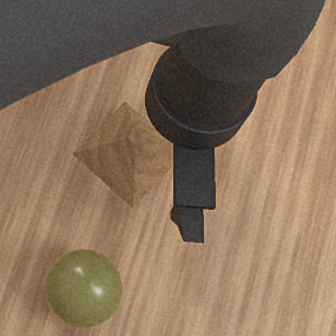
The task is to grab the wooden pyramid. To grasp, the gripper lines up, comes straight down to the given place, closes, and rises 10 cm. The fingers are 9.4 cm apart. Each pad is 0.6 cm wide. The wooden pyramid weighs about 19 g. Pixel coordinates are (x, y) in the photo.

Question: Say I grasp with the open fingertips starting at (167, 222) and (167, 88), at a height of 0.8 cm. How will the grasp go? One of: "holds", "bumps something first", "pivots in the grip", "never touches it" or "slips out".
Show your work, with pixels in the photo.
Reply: Way in: clear.
The fingers overlap it by 0.6 cm from their tips.
They meet a corner or a slope.
That's too steep for friction to hold.
Answer: slips out
